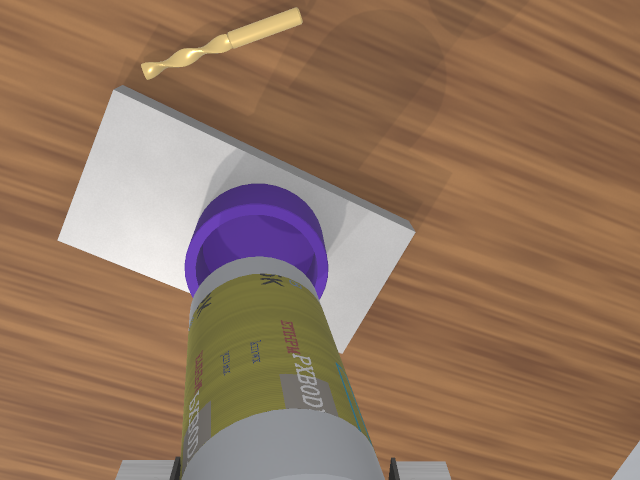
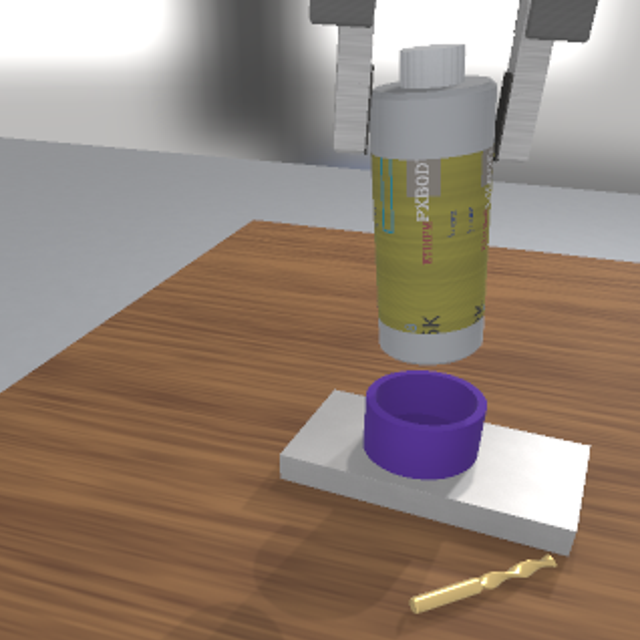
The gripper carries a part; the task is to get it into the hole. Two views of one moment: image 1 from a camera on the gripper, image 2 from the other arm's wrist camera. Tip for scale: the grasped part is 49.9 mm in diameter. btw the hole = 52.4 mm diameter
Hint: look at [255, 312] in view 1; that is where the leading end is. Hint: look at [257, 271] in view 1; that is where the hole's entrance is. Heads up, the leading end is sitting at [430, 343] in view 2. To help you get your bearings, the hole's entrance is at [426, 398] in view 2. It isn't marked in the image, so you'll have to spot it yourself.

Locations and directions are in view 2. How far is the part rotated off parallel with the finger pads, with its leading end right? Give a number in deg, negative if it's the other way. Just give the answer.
+8
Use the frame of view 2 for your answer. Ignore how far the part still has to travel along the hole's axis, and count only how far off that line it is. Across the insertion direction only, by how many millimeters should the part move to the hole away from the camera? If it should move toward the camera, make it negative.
-4.0 mm
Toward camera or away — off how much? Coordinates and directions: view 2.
4.0 mm away from the camera.
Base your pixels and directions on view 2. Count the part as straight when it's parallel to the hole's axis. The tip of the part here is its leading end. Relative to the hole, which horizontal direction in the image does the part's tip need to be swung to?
Left
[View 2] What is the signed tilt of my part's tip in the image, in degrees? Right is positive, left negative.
6°
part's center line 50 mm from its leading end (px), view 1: [267, 394]
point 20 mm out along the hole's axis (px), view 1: [255, 293]
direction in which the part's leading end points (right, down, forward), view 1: [-0.18, -0.39, 0.91]
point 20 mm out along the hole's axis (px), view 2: [430, 362]
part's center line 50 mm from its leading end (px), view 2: [431, 239]
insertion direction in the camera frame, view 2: [-0.02, 0.80, 0.61]
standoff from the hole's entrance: 28.2 mm
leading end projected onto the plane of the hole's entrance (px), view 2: [424, 393]
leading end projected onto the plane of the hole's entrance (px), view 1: [257, 280]
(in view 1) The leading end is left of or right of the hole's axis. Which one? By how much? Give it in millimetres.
right, 0.5 mm
